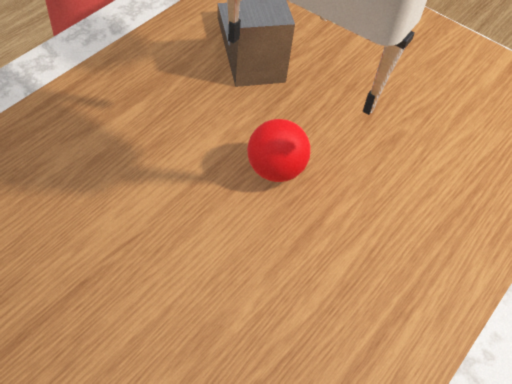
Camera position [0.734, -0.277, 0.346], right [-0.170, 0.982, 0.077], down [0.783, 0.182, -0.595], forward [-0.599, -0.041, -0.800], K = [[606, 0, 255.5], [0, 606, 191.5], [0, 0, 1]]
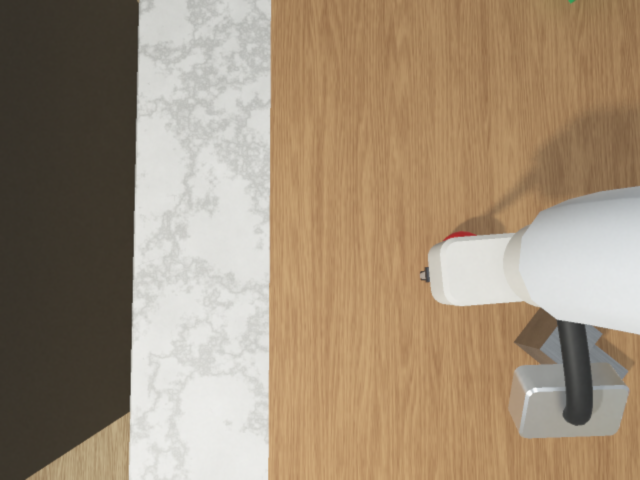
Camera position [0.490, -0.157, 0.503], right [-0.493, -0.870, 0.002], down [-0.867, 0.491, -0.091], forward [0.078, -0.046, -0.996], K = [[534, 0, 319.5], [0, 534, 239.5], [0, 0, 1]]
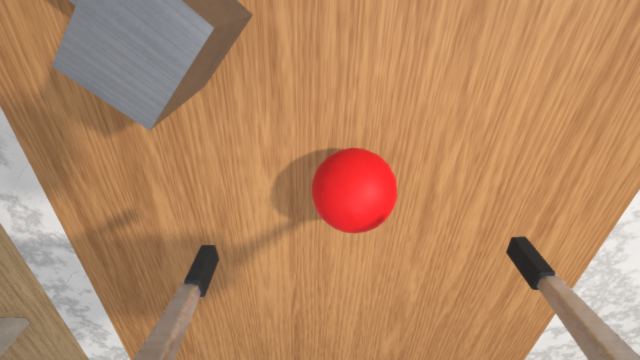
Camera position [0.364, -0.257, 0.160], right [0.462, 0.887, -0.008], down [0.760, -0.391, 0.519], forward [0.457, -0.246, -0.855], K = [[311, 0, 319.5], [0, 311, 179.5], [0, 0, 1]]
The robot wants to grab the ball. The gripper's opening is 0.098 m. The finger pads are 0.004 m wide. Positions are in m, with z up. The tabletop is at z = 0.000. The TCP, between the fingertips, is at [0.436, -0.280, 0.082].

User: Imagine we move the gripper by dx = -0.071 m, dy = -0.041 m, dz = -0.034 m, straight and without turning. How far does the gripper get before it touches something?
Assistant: All the way

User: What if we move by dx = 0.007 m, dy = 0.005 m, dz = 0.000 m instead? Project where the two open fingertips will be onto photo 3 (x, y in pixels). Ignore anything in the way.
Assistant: [241, 261] and [526, 253]

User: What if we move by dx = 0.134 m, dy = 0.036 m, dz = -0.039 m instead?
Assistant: [415, 329] and [578, 326]
